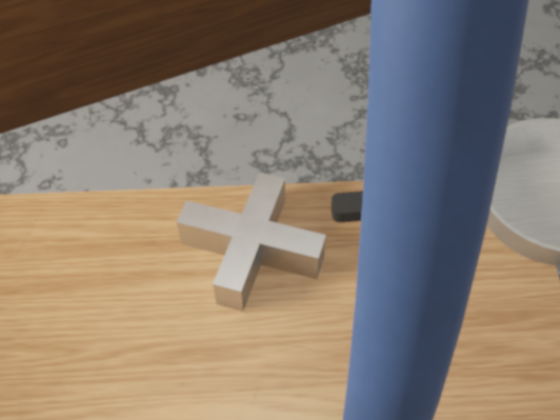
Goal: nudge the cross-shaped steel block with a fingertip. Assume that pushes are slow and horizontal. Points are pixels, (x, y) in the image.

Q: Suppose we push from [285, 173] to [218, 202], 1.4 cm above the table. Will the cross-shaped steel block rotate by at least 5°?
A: Yes.
